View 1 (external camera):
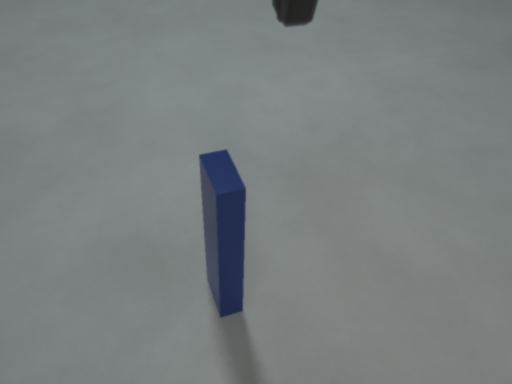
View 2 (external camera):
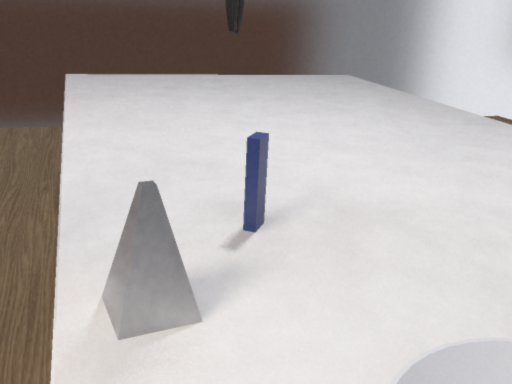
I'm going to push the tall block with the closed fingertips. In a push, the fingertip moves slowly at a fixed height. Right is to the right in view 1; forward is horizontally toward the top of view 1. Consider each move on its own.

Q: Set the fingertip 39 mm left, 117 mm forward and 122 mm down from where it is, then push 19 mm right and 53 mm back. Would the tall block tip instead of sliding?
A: Yes

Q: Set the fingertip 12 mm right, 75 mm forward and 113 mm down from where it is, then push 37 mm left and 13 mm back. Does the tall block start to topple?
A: Yes.
